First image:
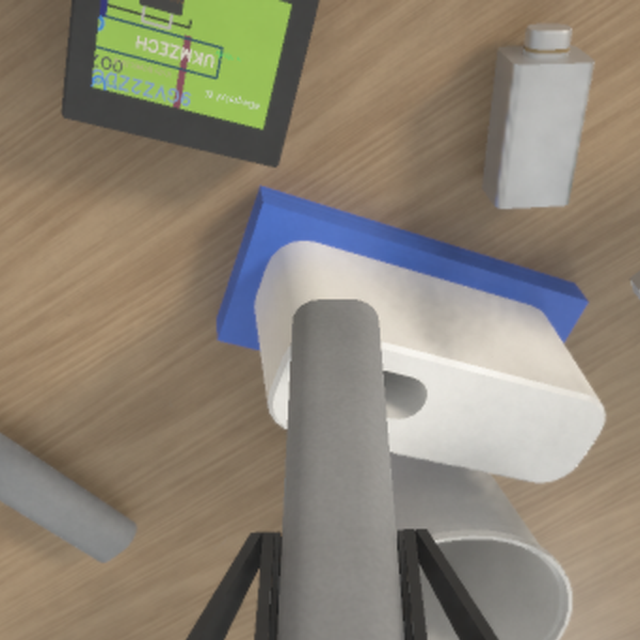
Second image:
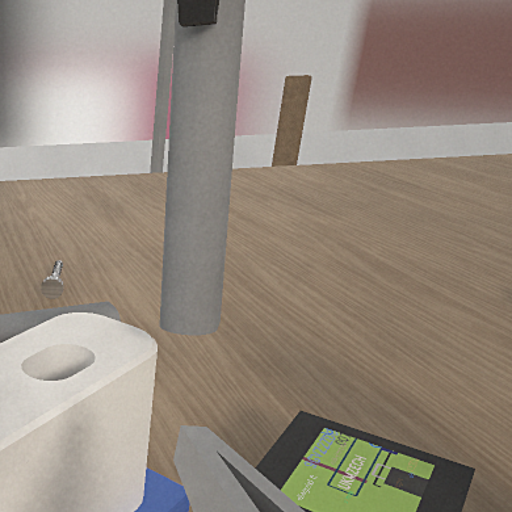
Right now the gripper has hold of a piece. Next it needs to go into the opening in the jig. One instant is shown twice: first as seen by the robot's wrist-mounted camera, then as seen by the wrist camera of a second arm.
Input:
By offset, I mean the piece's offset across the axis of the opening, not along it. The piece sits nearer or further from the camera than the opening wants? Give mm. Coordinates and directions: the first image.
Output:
Nearer, 25 mm.
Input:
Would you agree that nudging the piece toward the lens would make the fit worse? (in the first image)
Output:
Yes
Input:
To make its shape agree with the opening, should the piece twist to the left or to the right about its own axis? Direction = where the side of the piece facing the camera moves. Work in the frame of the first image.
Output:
right
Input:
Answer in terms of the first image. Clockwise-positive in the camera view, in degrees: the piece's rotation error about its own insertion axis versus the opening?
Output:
-22°
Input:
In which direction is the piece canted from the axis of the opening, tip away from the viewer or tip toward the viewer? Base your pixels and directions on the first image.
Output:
toward
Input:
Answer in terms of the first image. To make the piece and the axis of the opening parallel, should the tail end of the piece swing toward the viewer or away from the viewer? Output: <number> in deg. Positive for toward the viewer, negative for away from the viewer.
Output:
2
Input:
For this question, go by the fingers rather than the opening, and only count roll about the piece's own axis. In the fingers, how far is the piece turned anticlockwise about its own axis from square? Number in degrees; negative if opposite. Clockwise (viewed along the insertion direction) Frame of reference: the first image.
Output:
0
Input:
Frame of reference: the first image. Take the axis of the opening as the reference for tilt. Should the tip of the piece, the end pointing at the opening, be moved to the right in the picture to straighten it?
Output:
No
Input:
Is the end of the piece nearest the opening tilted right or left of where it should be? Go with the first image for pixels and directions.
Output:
right
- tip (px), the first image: [335, 323]
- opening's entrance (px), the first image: [389, 395]
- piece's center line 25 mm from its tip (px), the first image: [337, 412]
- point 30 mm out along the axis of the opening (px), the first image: [421, 491]
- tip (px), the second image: [190, 322]
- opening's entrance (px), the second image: [58, 361]
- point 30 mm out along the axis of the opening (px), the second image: [62, 212]
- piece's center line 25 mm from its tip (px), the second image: [198, 191]
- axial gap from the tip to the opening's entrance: 7 mm
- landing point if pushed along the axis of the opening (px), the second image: [186, 354]
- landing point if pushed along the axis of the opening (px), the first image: [330, 304]
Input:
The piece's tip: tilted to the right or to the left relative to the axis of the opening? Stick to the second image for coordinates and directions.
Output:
right
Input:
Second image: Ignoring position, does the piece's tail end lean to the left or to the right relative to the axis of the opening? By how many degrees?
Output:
2 degrees left
